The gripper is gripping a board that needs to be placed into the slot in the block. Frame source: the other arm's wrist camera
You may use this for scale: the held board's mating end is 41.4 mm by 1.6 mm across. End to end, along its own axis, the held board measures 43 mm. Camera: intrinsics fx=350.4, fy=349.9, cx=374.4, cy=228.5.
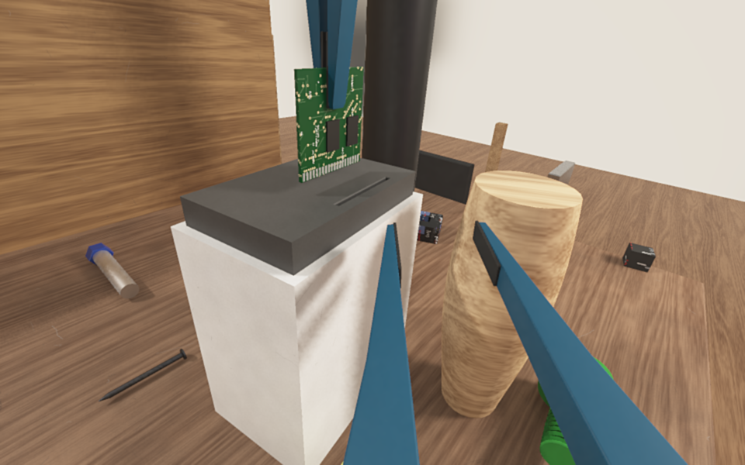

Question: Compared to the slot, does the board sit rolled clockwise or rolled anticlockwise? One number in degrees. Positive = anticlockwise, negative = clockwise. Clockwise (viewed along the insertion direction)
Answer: -2
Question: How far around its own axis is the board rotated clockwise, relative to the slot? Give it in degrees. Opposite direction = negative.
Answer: 2
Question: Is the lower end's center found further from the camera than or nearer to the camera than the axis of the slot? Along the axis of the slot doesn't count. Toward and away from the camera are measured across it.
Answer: Further
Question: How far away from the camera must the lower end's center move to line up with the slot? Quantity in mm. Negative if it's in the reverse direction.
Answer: -8.0
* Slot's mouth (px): (364, 189)
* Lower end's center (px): (332, 170)
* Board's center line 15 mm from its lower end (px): (332, 138)
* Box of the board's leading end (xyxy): [299, 160, 359, 183]
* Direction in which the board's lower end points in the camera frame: [-0.06, 0.88, 0.47]
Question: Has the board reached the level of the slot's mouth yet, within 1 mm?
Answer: No
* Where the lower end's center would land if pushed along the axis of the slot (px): (332, 182)
